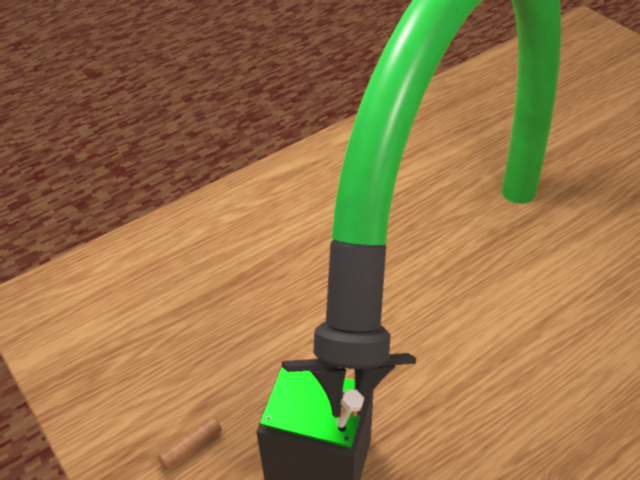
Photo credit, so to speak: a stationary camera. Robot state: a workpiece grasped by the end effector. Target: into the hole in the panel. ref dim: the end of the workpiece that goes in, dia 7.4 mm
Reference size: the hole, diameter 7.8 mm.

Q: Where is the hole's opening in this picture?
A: (342, 427)
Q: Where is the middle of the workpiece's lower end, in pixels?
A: (340, 423)
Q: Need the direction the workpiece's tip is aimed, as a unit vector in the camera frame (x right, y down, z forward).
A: [-0.27, 0.72, 0.64]
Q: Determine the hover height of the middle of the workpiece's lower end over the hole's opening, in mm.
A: 6.9
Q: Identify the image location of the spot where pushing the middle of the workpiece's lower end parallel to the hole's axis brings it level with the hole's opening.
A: (340, 427)
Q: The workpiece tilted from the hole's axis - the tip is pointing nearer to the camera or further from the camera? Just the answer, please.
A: Nearer
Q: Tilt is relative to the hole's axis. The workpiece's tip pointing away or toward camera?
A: toward
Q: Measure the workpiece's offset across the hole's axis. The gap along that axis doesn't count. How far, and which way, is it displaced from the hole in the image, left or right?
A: 1.4 mm left
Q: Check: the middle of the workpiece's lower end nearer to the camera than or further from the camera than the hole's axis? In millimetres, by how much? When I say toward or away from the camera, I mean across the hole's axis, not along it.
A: 0.3 mm further
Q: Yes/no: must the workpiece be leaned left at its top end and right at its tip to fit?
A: yes
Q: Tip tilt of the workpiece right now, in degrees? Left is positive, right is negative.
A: +17°
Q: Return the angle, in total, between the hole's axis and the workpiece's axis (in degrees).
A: 18
